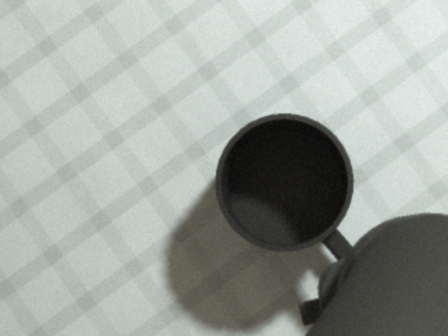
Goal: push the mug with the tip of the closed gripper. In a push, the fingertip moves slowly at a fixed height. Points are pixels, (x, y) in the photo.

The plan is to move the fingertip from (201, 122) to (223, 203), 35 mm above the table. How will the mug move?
It slides, and turns counterclockwise by about 35° (seen from above).

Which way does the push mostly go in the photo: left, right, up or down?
down
